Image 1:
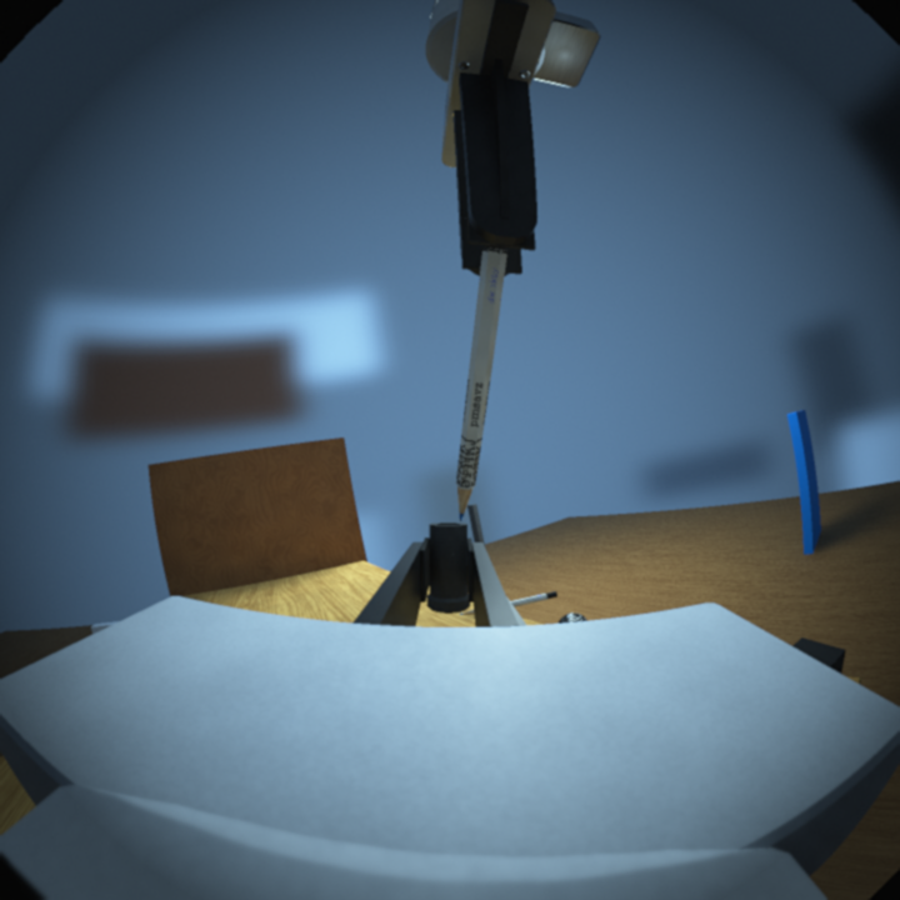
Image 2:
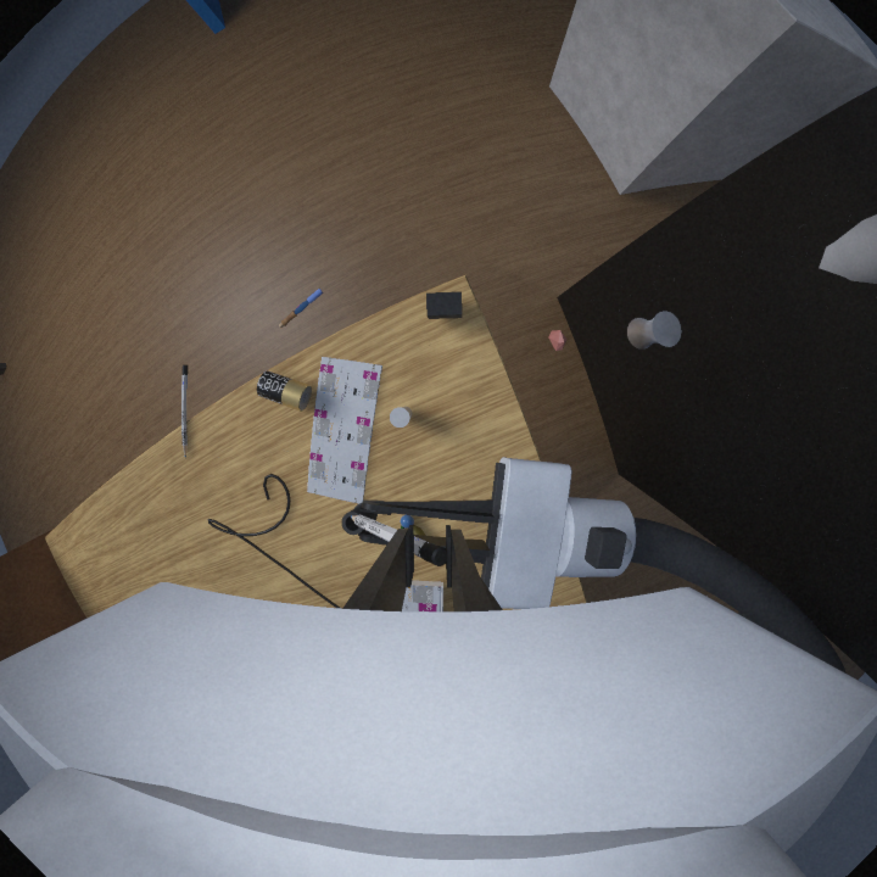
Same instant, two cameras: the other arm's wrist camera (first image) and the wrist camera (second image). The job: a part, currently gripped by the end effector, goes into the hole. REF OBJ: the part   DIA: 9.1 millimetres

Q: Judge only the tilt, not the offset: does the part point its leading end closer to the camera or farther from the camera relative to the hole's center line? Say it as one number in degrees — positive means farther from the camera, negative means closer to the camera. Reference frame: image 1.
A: 33.9
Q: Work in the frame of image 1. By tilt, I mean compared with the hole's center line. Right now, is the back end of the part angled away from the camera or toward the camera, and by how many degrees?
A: Toward the camera, 33.9 degrees
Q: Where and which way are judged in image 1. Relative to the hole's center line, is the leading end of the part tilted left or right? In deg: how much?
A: 5.5° left
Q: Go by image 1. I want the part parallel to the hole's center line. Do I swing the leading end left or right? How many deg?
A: 5.5° right
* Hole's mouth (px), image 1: (448, 524)
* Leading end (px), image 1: (460, 520)
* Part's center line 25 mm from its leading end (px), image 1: (466, 477)
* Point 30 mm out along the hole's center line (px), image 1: (448, 462)
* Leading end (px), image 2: (351, 516)
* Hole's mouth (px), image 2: (352, 523)
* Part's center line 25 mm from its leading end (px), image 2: (361, 521)
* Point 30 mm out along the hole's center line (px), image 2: (340, 532)
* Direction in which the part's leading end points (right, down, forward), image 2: [-0.53, 0.04, 0.85]
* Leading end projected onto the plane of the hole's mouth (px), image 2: (351, 516)
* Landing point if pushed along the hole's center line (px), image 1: (460, 524)
